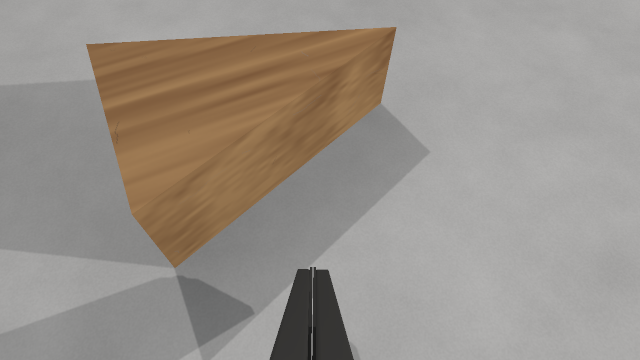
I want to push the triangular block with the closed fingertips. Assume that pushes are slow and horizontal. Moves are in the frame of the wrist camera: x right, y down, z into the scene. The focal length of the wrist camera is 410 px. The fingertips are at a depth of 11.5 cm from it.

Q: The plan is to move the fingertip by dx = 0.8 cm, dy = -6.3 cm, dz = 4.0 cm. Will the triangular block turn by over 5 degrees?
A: Yes.

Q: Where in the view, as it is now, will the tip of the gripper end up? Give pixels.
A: (336, 93)

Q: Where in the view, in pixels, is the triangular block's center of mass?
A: (225, 123)

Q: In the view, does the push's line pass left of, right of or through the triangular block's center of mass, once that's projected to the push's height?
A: Right of it
